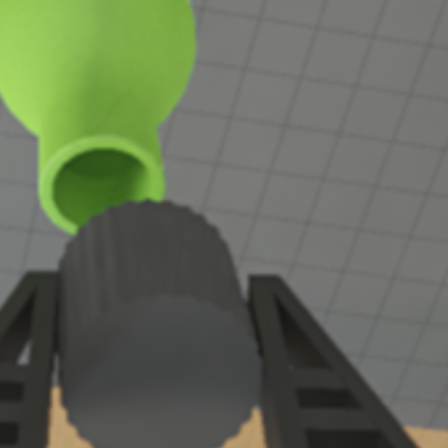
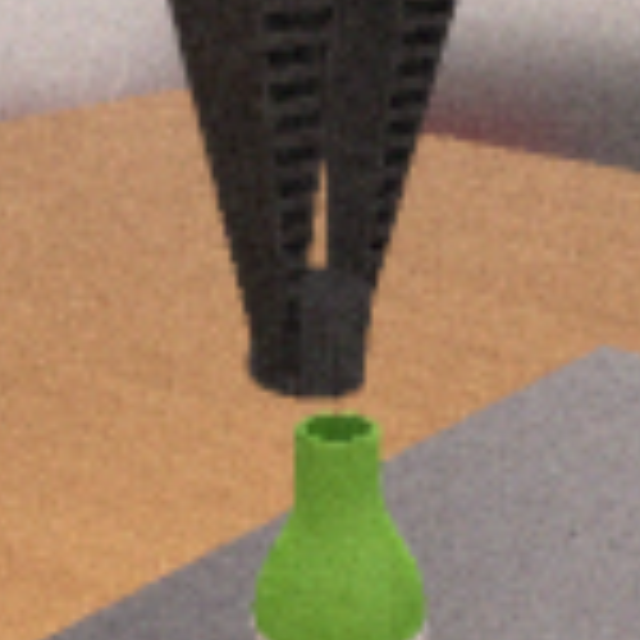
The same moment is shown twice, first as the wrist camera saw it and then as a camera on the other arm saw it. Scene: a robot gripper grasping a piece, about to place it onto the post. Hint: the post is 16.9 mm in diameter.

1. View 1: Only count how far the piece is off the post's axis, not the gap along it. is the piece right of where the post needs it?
yes
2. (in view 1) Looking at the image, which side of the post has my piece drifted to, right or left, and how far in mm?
Right, 4.4 mm
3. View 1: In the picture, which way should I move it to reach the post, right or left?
left
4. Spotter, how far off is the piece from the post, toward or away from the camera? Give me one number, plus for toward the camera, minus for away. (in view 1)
-4.8 mm
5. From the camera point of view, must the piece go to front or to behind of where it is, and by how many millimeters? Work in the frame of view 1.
To front, 4.8 mm
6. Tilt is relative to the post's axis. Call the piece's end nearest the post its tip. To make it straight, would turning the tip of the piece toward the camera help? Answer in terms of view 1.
Yes
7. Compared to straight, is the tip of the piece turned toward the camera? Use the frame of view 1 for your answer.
No
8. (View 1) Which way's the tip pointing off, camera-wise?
Away from the camera.
